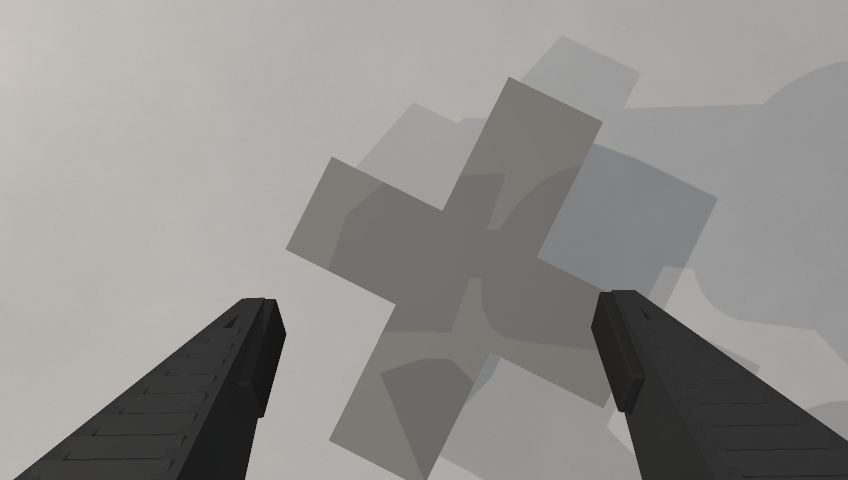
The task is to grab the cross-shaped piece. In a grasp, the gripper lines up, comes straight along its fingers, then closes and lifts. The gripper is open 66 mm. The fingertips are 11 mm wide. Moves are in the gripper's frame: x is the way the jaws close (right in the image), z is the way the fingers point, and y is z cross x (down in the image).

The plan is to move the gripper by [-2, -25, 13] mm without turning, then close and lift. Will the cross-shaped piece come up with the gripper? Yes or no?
No
